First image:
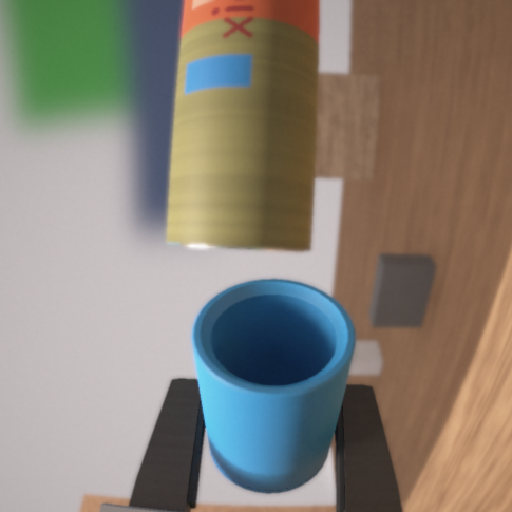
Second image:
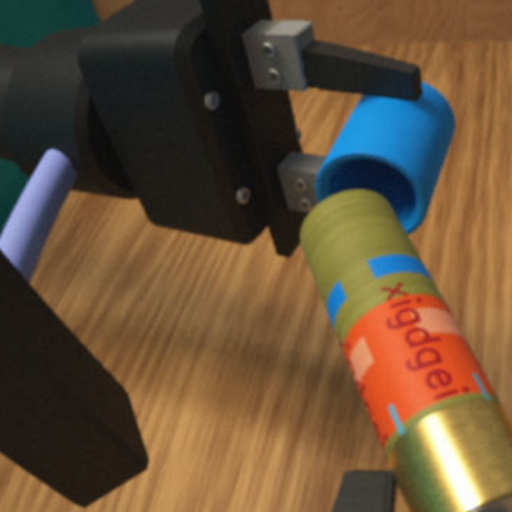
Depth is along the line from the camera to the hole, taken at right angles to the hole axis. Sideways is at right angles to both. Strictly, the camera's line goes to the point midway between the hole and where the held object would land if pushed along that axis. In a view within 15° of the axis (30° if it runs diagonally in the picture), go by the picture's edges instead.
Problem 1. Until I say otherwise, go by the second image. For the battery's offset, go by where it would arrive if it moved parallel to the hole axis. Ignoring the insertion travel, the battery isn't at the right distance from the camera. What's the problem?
It's too close to the camera.
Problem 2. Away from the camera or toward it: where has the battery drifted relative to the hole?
Toward it
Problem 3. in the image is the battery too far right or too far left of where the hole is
too far left
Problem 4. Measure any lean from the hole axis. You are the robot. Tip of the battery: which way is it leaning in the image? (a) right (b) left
b
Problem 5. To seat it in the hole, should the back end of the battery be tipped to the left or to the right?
left
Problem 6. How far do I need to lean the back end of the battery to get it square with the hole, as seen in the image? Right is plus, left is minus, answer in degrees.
-32°
